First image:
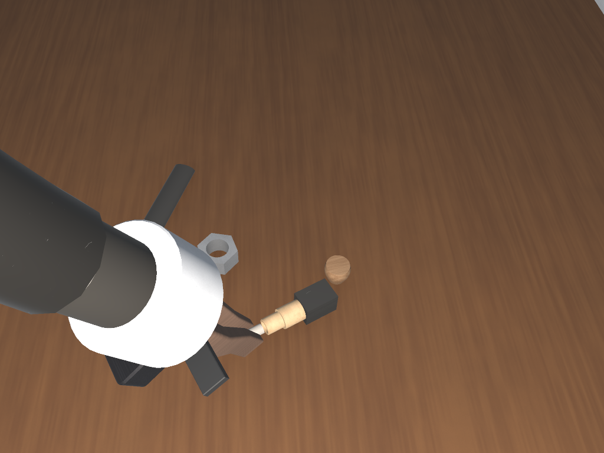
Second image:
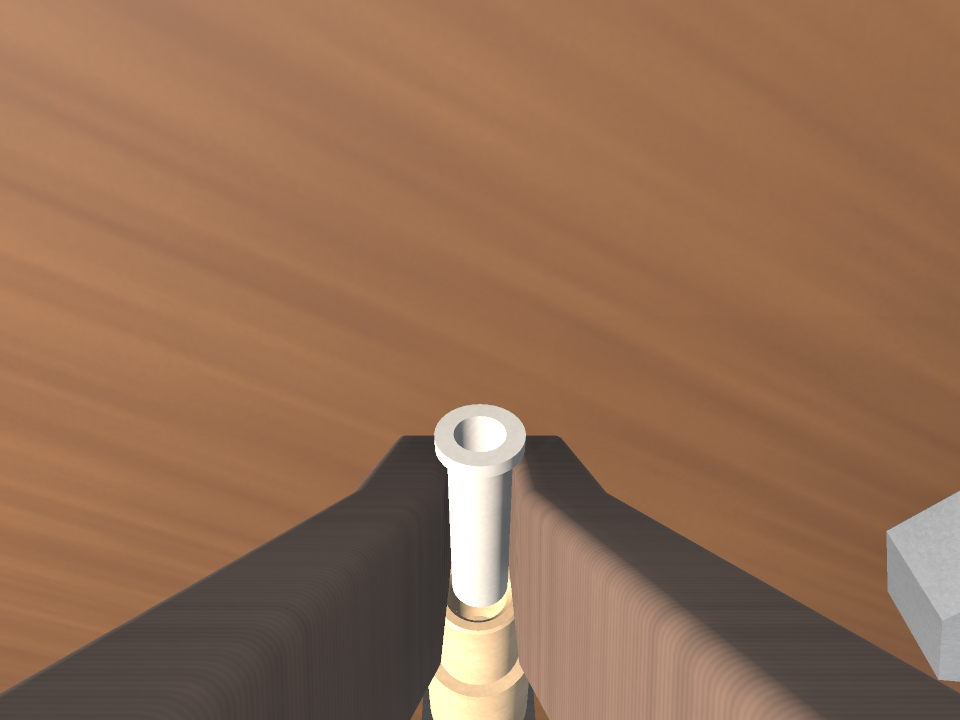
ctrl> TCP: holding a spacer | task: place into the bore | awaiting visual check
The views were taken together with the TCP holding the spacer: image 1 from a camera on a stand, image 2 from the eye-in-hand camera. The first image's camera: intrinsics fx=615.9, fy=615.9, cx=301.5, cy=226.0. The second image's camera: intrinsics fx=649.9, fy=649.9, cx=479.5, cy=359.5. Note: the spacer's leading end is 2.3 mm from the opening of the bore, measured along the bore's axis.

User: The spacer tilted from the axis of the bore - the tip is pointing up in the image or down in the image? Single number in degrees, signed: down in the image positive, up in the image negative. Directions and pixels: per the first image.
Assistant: 0
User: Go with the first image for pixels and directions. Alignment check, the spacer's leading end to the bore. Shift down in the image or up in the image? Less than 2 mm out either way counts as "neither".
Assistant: neither
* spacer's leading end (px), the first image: [261, 328]
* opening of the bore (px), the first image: [264, 327]
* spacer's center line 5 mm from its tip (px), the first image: [256, 331]
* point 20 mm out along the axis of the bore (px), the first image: [242, 338]
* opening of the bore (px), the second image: [478, 591]
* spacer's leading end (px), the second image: [479, 582]
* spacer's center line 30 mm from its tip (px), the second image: [480, 442]
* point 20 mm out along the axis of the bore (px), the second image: [478, 507]
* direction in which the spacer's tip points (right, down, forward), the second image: [0.00, 0.81, 0.59]
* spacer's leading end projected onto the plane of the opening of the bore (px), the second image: [479, 591]
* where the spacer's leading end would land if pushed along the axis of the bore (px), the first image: [264, 327]
